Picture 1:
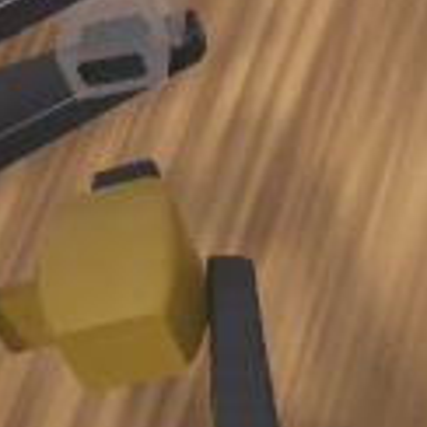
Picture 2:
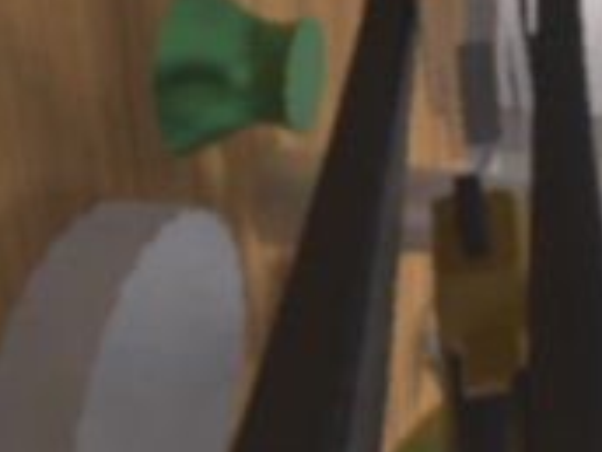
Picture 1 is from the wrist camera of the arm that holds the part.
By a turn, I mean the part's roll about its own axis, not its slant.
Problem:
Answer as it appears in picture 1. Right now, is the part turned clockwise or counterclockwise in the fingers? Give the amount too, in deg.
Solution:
counterclockwise, 18°
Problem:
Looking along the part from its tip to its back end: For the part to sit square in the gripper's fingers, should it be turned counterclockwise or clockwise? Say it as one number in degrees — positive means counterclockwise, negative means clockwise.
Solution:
18
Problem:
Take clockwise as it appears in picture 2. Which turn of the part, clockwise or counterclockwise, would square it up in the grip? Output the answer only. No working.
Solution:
counterclockwise
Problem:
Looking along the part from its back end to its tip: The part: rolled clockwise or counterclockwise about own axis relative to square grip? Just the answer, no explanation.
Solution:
counterclockwise
